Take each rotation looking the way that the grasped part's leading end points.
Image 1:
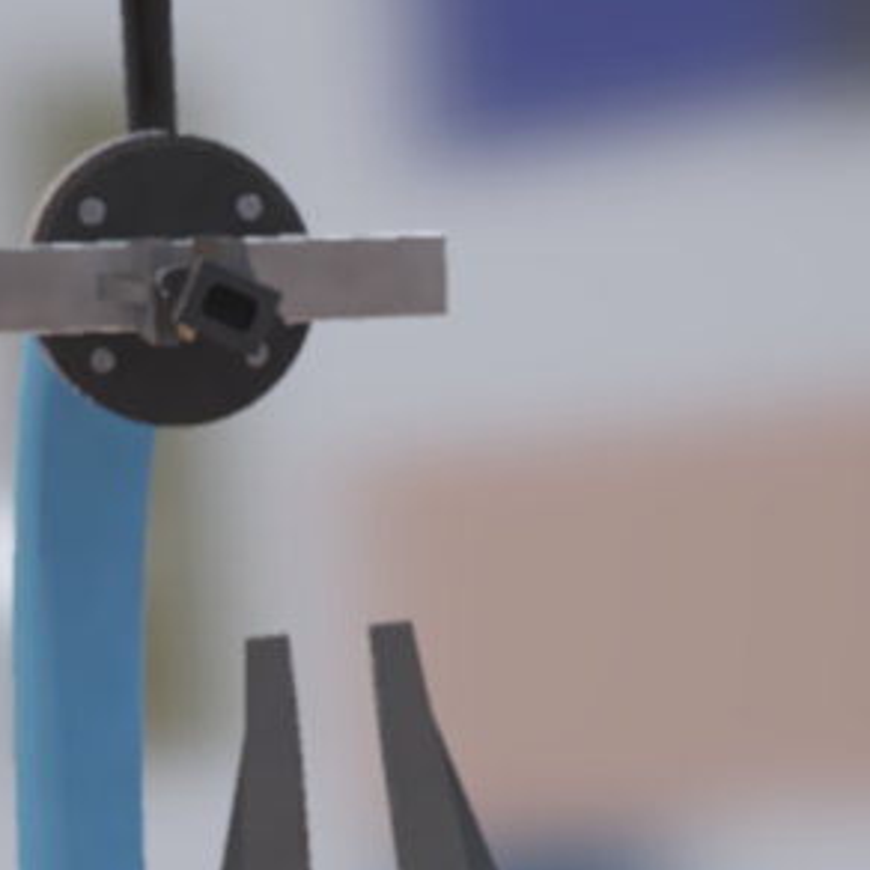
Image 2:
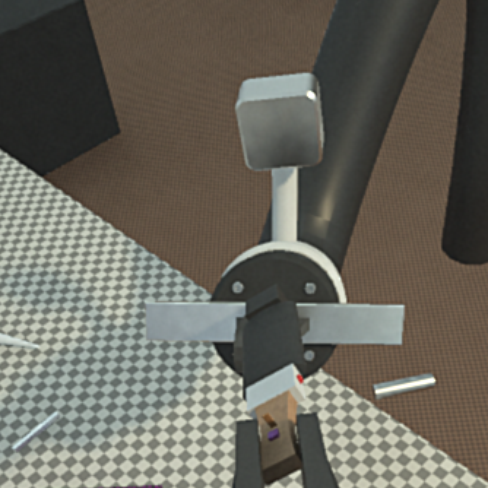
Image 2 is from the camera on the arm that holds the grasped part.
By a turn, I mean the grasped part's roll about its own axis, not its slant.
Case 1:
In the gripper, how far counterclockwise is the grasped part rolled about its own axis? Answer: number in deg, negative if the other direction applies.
26.3

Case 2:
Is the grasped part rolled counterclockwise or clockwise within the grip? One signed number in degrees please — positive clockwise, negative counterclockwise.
-26.3
